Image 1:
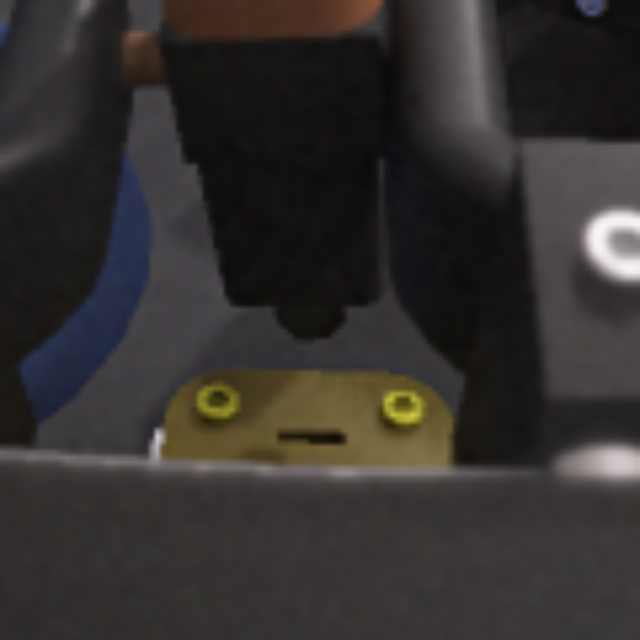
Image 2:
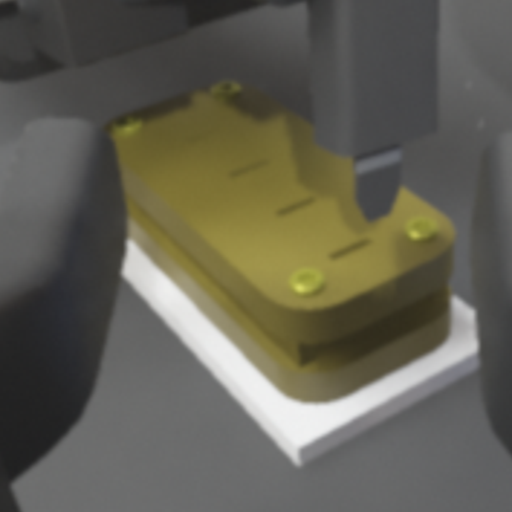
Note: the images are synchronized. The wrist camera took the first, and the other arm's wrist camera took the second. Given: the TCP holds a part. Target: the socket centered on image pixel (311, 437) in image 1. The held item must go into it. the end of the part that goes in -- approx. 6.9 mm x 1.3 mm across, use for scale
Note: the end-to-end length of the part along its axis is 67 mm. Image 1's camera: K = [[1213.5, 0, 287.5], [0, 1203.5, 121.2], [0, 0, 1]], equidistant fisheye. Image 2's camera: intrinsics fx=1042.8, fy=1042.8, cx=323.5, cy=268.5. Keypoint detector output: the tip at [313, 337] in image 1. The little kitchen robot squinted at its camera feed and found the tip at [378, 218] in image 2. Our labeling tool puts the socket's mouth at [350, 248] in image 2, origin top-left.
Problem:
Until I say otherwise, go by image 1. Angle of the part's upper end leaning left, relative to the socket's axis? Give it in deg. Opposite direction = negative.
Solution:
5.0
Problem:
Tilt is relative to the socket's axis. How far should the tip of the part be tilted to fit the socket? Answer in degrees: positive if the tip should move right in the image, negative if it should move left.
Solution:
-5.0°
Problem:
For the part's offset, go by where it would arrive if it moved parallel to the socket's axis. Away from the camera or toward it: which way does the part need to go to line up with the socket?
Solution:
toward
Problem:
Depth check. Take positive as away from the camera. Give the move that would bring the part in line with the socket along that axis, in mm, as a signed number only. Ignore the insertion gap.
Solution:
-6.5
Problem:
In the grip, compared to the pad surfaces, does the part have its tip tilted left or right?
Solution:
right
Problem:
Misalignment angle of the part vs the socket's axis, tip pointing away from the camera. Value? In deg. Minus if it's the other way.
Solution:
7.1
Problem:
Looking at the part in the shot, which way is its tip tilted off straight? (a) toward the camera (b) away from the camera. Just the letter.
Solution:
b
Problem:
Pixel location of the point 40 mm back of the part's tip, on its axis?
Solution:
[278, 54]
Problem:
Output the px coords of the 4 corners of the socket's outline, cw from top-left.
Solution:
[277, 429], [345, 432], [345, 444], [276, 441]
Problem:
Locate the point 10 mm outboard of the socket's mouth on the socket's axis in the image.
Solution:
[313, 378]
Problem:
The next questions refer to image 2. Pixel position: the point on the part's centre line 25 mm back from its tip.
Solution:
[374, 29]
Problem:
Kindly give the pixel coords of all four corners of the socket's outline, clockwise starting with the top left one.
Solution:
[326, 255], [367, 237], [374, 242], [333, 260]
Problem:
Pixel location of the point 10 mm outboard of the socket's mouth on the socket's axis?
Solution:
[348, 188]
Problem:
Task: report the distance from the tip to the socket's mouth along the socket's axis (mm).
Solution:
8.7 mm
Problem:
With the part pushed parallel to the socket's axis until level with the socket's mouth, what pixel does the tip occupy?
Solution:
[379, 270]
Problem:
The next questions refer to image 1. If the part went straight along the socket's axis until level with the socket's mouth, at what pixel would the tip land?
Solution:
[311, 388]
